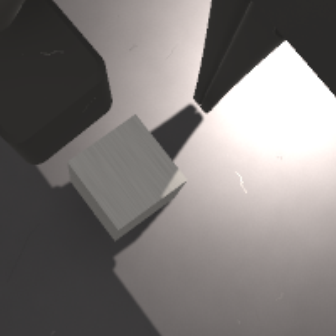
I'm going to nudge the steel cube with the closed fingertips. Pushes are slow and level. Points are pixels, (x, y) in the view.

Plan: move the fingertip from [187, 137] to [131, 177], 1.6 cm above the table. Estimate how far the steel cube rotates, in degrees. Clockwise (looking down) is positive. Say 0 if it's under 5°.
0
